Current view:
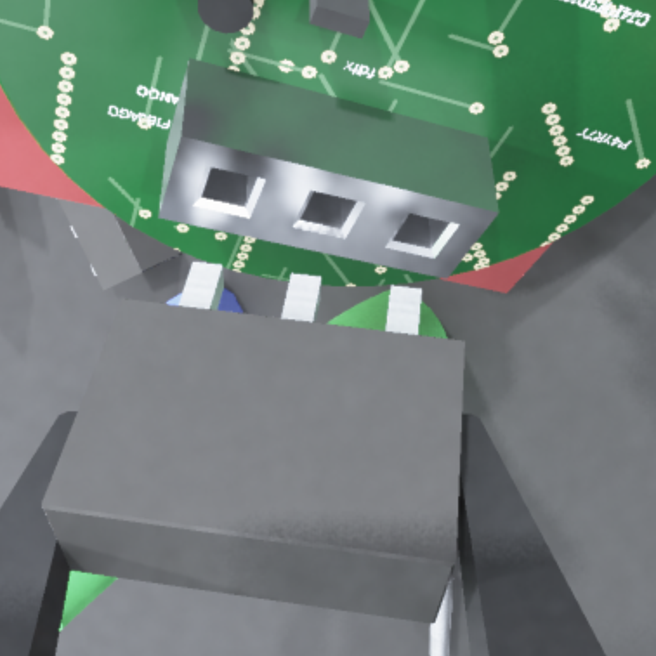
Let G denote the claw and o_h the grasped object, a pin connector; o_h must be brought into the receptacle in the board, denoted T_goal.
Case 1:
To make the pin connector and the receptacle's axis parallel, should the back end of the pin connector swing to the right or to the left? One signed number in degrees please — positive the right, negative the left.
+8
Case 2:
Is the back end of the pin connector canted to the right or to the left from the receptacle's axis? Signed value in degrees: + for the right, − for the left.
-8
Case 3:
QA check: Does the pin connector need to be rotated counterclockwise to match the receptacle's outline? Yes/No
No
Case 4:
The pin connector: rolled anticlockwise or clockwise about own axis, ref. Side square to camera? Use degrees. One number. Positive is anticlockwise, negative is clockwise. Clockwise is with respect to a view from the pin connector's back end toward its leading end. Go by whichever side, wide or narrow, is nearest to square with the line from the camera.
+7
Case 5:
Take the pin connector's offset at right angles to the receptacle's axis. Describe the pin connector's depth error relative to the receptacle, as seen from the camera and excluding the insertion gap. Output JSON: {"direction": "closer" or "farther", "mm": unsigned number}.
{"direction": "farther", "mm": 6.8}
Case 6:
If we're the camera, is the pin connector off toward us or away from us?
away from us
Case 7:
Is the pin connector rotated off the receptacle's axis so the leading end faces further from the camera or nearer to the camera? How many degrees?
8 degrees further
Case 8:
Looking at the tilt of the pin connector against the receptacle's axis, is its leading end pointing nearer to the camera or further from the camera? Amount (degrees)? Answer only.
8 degrees further
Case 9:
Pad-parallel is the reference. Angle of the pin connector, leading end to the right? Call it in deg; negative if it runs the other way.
+8
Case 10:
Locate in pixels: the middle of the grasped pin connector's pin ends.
[306, 285]
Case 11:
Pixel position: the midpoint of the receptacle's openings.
[328, 215]
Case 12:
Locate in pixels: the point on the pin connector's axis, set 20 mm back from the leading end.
[278, 418]
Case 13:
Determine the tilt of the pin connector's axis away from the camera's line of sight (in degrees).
46
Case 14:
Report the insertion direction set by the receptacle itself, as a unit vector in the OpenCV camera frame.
[0.00, -0.86, 0.52]
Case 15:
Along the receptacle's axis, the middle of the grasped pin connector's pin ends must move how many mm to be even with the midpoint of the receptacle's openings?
5.3 mm
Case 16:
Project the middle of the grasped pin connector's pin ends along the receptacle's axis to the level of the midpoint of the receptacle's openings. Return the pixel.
[306, 251]
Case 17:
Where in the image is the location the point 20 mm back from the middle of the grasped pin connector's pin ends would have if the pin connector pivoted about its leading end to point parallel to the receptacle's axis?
[305, 434]
